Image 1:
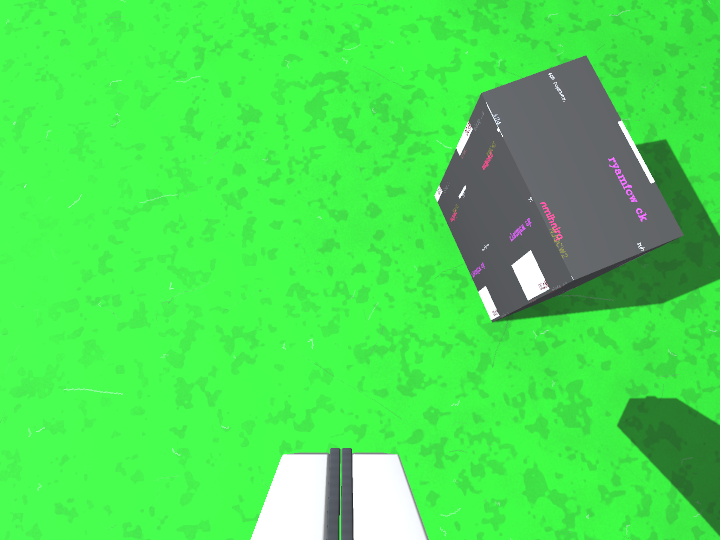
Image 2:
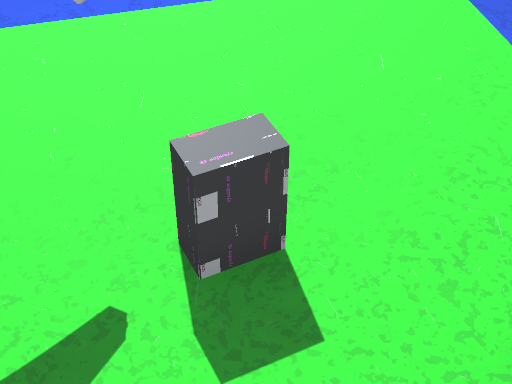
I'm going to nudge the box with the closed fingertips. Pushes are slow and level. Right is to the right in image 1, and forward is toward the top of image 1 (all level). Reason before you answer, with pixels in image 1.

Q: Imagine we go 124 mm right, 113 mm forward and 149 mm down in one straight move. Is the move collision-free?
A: Path of the gripper's tip: [340, 476] to [607, 179]
Height above the table: 163 mm to 13 mm
After 106 mm, a finger hits the box at [564, 259].
Answer: No.
